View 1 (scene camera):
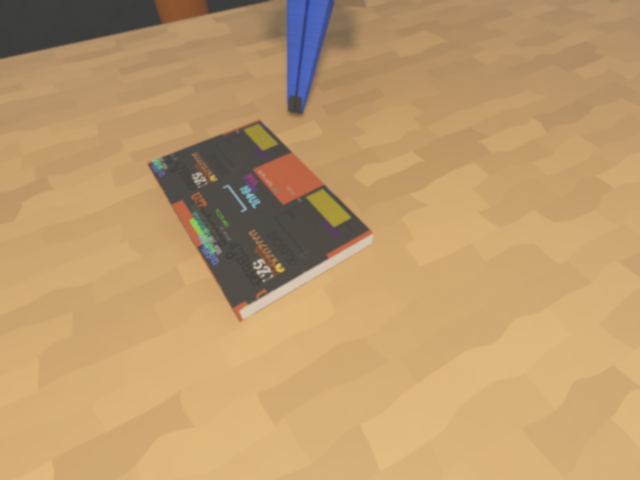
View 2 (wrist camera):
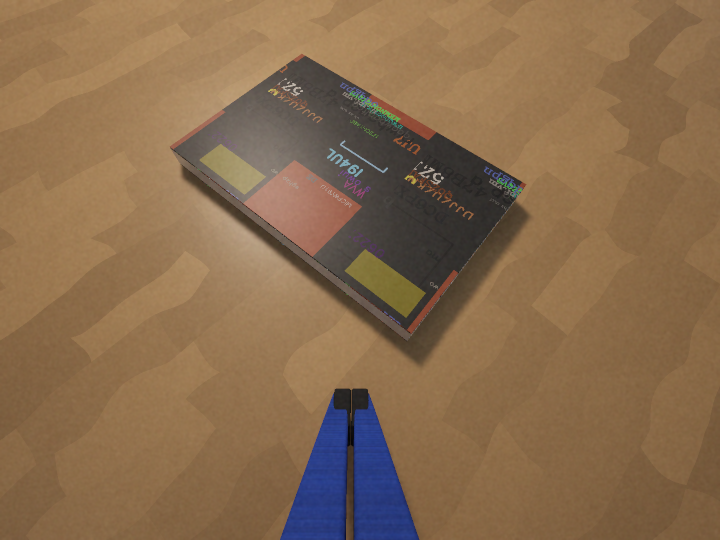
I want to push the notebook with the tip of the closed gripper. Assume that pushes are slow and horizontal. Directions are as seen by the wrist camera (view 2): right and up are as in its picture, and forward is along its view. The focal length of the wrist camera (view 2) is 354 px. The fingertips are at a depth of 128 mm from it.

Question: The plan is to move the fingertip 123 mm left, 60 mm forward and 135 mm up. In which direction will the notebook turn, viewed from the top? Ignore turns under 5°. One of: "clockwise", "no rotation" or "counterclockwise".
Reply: no rotation
